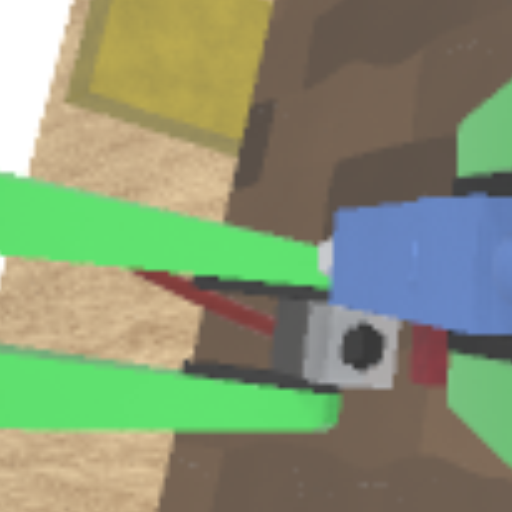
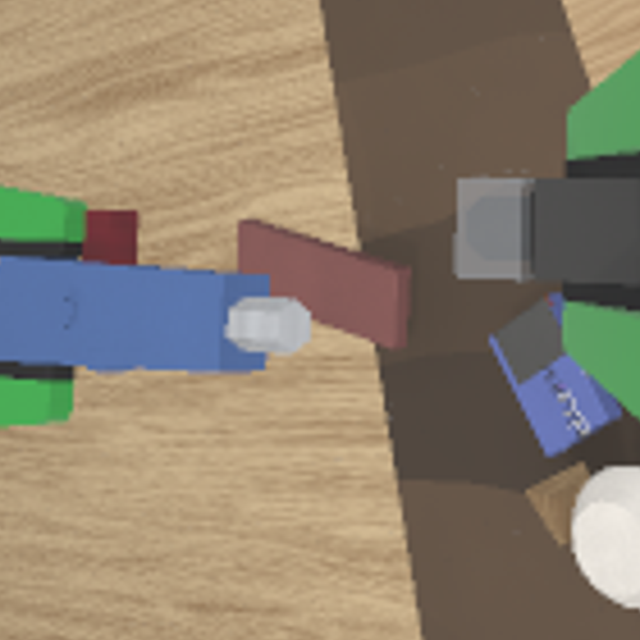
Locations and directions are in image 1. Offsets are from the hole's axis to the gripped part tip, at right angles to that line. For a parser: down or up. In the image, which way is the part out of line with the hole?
up

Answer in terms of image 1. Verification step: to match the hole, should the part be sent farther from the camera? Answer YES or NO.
YES

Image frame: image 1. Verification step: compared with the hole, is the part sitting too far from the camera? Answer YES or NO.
NO
